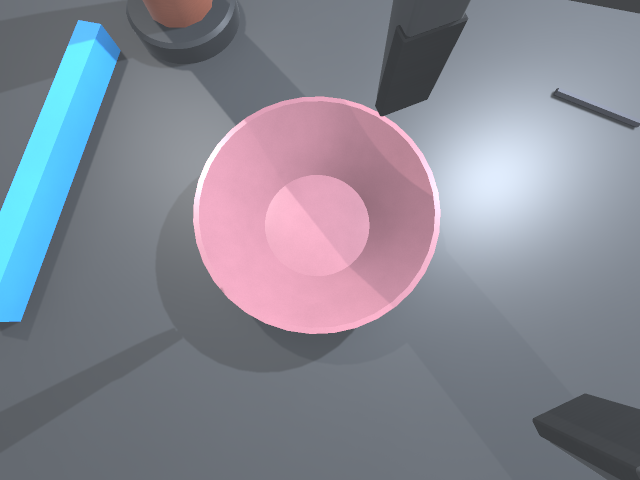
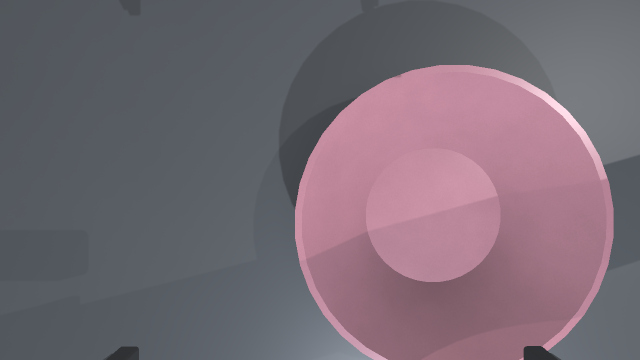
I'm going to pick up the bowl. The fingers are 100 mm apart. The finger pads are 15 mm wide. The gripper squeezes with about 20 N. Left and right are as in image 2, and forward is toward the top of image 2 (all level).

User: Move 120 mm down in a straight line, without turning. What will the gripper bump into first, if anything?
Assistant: Nothing
